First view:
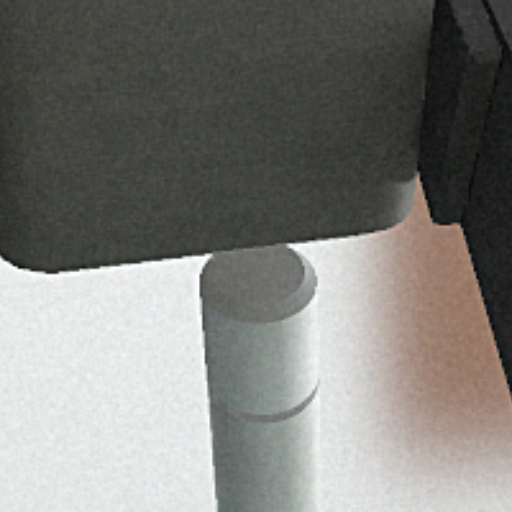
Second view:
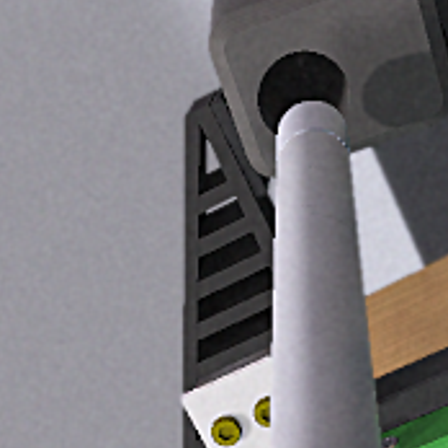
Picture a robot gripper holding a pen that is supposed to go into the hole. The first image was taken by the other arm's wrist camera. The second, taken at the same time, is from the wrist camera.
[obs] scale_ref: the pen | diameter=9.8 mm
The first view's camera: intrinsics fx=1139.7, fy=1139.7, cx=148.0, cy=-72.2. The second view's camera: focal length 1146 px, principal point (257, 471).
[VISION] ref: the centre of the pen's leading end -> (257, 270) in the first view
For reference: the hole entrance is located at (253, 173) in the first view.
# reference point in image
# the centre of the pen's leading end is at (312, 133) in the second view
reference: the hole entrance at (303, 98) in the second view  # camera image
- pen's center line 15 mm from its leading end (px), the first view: (263, 401)
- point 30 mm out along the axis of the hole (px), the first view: (248, 429)
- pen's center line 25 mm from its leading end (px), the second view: (315, 209)
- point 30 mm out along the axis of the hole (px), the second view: (314, 173)
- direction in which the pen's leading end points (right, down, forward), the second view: [0.02, -0.61, 0.80]
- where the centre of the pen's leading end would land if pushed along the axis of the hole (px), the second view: (309, 114)
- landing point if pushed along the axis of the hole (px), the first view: (259, 192)
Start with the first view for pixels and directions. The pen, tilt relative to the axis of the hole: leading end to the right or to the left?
left
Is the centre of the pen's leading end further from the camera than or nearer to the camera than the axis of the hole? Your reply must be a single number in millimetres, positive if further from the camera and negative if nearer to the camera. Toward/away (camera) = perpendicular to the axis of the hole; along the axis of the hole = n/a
-2
